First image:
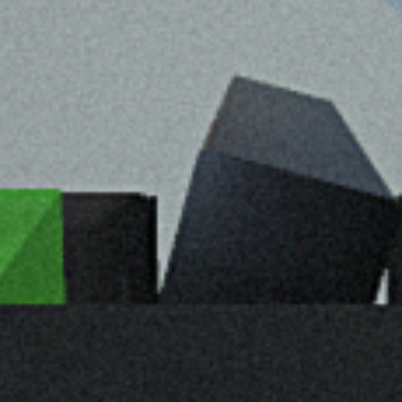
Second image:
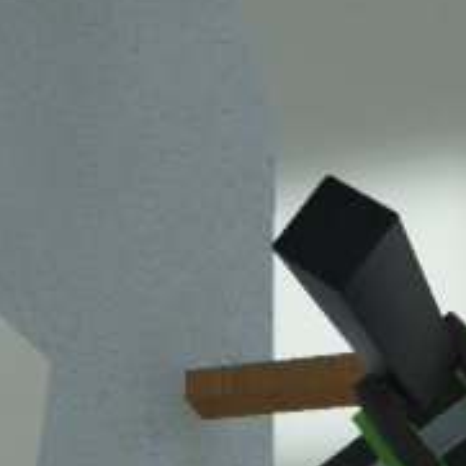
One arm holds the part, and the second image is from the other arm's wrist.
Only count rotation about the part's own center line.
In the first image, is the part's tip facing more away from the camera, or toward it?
away

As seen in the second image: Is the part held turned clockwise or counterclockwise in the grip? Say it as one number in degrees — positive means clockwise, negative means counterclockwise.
-15

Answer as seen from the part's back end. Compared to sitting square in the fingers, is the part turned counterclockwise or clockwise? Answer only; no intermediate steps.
clockwise

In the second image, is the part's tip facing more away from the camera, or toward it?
toward
